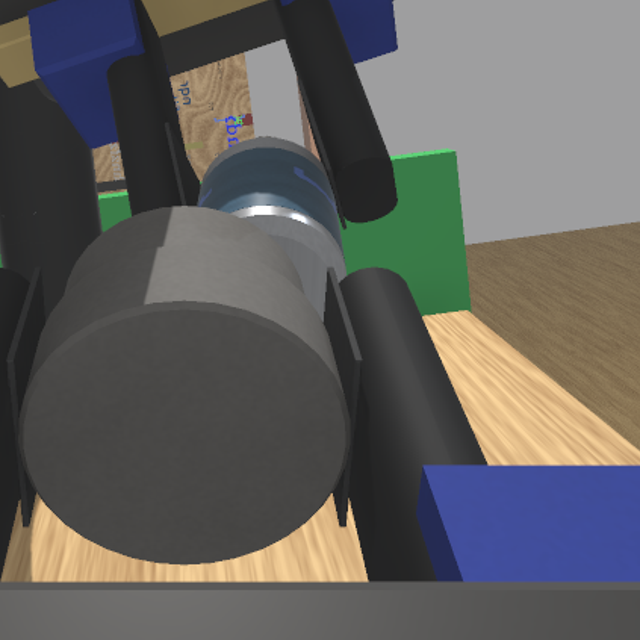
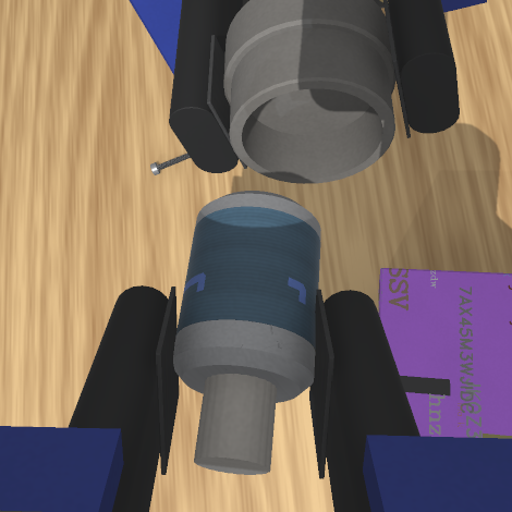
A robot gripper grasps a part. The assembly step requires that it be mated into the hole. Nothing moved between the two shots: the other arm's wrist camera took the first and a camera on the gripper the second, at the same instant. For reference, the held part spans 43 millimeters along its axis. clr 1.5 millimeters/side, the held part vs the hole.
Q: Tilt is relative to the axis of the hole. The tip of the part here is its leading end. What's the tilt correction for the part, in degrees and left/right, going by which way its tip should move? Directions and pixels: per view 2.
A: 5° left
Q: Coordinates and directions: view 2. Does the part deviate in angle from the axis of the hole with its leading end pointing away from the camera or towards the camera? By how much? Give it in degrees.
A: 0°
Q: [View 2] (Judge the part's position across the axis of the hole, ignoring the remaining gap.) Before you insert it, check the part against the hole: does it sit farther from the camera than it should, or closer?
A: Farther
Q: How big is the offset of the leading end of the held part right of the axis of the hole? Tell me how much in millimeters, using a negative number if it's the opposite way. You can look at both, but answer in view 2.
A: -10
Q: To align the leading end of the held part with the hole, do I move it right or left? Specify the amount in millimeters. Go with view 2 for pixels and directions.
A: Right, 10 mm
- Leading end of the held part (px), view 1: [266, 292]
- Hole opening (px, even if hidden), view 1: [184, 313]
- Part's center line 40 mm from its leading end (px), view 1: [266, 170]
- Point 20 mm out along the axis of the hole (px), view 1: [184, 237]
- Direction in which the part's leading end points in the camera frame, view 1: [-0.08, 0.43, -0.90]
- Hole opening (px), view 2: [311, 137]
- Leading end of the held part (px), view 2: [259, 219]
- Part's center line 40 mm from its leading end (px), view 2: [234, 446]
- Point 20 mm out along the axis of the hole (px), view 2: [316, 231]
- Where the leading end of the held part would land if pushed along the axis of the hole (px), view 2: [259, 164]
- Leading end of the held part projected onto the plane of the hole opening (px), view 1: [275, 345]
